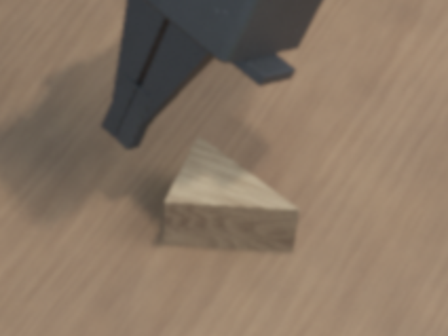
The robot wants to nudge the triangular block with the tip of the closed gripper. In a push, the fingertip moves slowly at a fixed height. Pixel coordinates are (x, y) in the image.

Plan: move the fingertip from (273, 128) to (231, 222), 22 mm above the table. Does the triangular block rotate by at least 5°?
Yes.
